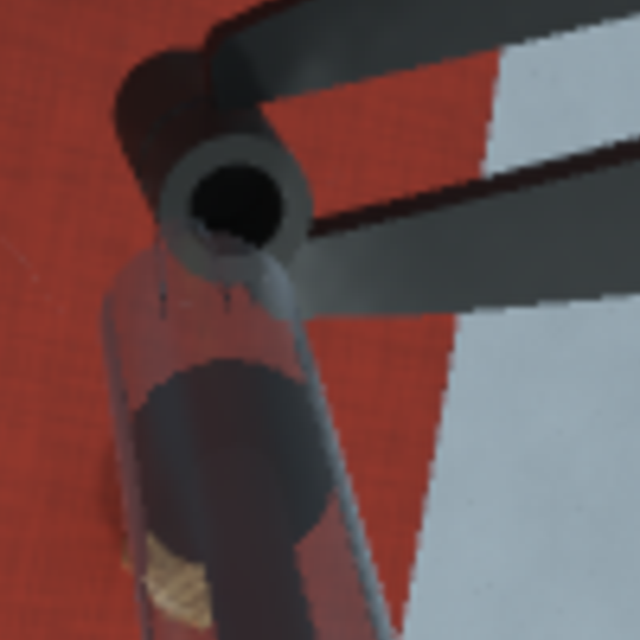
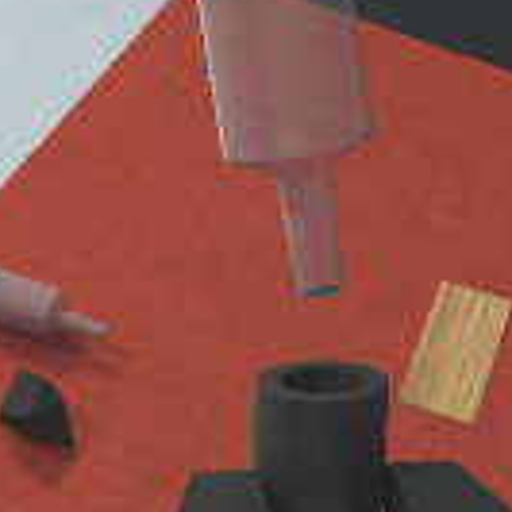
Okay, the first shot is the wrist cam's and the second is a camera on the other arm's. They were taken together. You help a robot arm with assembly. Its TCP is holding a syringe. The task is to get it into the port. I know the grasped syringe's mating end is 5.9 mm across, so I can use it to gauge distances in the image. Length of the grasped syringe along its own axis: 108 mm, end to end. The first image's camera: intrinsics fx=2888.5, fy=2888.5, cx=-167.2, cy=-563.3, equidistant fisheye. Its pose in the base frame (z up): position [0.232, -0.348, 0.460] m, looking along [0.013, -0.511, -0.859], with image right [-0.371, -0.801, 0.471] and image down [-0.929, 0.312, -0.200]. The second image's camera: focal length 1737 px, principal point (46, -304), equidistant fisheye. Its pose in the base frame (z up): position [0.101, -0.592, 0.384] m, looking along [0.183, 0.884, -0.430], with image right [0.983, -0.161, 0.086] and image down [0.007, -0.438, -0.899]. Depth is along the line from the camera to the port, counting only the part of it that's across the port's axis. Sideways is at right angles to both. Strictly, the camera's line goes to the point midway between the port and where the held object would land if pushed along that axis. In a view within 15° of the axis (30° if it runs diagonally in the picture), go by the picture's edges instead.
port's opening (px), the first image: (235, 210)
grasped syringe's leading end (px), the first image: (181, 240)
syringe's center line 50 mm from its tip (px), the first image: (243, 534)
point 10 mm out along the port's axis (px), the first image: (252, 239)
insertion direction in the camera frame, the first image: [0.00, 0.02, 1.00]
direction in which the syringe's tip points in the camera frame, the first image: [0.02, -0.15, 0.99]
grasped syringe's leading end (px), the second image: (321, 291)
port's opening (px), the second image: (322, 380)
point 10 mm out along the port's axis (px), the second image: (324, 288)
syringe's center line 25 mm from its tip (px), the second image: (285, 60)
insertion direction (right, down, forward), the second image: [0.01, 1.00, -0.07]
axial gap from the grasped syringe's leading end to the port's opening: 0.80 cm
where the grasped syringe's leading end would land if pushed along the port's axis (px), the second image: (319, 363)
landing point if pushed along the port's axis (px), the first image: (169, 217)

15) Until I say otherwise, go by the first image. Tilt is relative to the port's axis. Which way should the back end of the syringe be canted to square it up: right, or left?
It should be canted right.

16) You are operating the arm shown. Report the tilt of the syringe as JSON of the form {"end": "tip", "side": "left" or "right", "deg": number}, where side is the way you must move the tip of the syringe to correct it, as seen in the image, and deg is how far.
{"end": "tip", "side": "left", "deg": 6}

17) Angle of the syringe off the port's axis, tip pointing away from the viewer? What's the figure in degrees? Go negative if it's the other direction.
-8

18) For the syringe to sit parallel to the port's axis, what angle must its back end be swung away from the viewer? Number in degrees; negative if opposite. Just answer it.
-8

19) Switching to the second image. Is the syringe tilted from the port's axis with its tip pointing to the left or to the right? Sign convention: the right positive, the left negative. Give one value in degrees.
9
